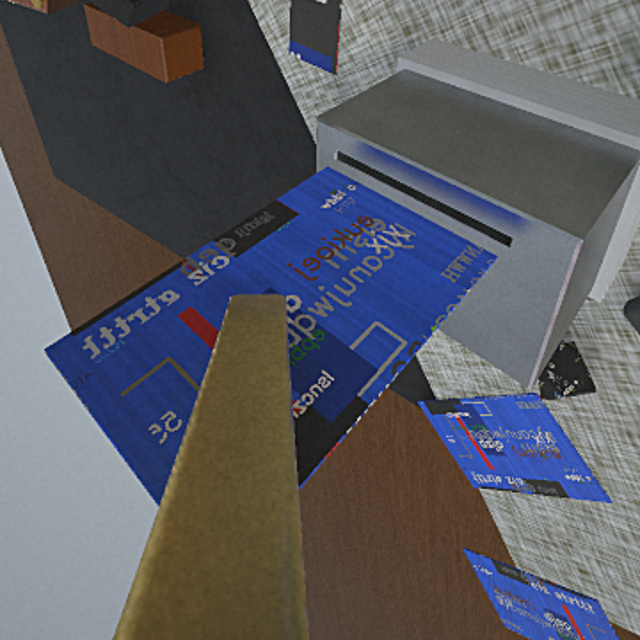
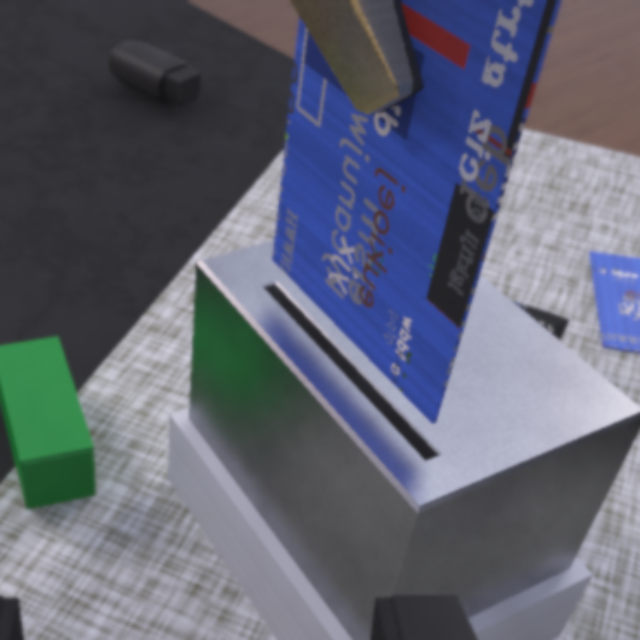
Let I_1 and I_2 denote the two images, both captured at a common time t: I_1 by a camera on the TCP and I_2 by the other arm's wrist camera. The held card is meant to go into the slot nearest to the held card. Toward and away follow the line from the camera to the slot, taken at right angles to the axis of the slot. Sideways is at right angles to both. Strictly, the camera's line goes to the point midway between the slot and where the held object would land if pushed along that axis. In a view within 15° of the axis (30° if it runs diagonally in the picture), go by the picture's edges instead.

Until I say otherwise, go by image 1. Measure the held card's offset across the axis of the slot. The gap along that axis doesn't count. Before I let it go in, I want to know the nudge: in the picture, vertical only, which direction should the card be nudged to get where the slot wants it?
Up
